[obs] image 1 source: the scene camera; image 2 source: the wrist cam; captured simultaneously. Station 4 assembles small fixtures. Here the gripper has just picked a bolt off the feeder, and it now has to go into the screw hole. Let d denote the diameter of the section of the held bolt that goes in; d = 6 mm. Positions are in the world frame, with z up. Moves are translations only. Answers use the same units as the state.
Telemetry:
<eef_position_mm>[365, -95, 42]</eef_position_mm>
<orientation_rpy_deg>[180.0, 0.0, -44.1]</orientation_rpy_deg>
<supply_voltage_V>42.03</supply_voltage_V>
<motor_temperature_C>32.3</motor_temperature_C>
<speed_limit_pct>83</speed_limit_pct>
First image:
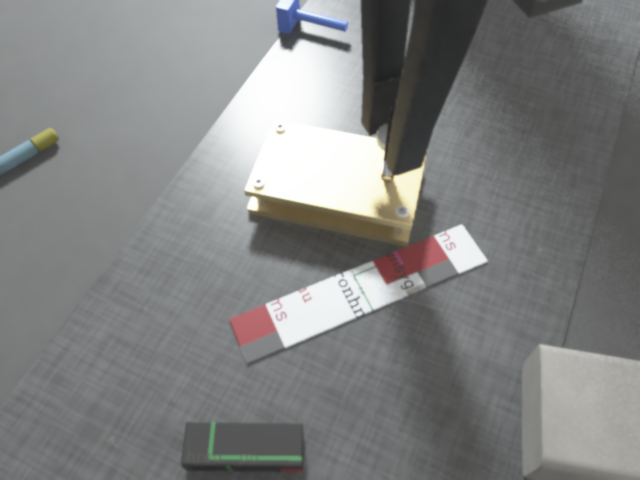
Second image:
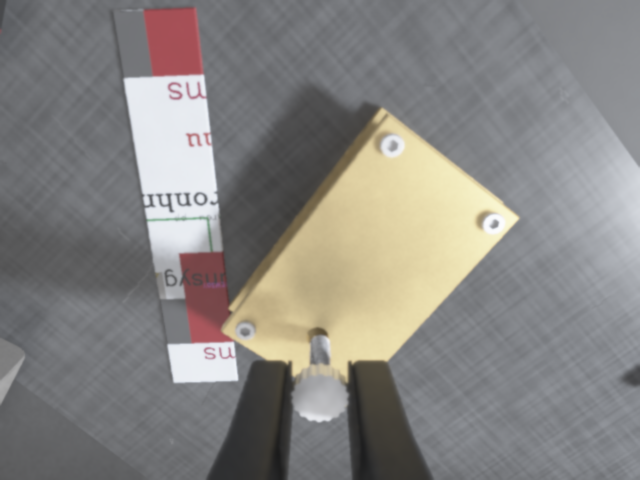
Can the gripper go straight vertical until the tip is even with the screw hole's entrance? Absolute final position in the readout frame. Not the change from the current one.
[365, -95, 39]
